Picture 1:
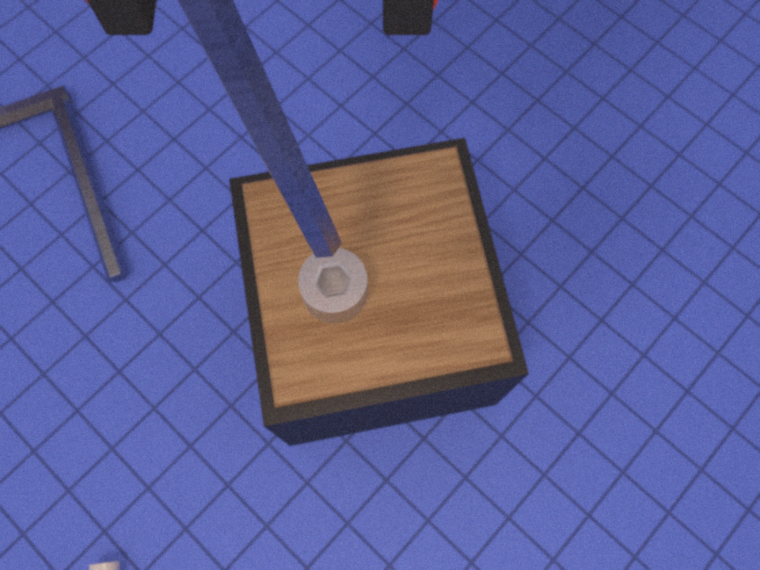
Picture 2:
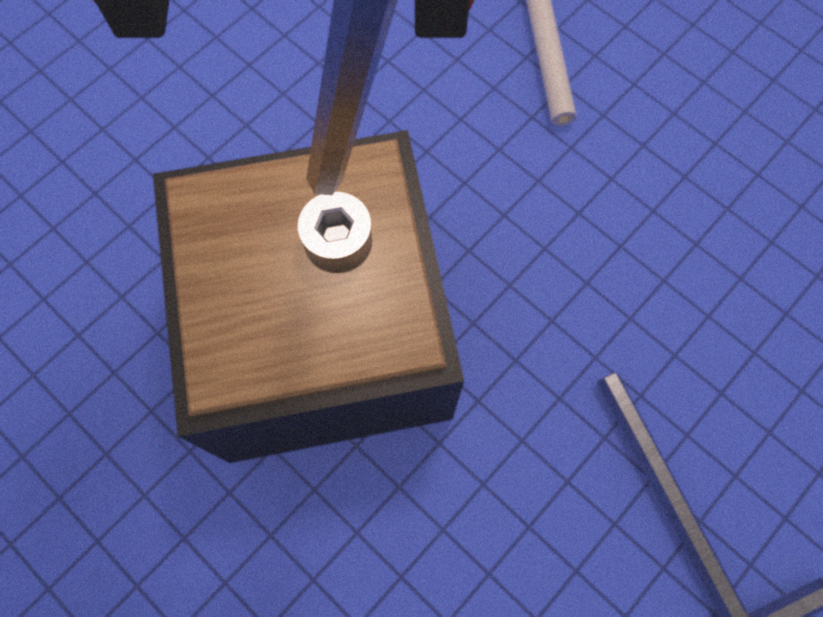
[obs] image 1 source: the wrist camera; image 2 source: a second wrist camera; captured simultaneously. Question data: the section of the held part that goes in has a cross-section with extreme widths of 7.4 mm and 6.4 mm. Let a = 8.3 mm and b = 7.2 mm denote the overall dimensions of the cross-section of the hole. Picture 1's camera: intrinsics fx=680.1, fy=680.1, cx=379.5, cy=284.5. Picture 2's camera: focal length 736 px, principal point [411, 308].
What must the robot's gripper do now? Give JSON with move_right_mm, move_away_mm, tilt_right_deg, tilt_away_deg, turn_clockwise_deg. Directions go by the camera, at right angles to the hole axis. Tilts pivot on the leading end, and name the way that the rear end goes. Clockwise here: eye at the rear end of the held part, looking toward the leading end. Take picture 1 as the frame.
{"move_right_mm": 0.0, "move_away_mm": -0.3, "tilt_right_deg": 9, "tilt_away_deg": -12, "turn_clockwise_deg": -11}
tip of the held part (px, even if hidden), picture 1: [325, 245]
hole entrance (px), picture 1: [332, 279]
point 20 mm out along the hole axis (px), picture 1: [326, 249]
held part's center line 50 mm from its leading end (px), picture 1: [241, 73]
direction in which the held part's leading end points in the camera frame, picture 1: [0.19, 0.47, 0.86]
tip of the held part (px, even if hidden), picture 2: [324, 180]
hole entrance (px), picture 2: [334, 224]
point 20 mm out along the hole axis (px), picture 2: [324, 183]
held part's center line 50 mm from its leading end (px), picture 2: [350, 68]
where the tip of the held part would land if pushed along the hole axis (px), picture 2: [334, 225]
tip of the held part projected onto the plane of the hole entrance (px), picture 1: [332, 278]
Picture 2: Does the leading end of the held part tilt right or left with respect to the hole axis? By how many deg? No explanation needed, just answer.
left, 8°
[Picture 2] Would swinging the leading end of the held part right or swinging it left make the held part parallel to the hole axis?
right
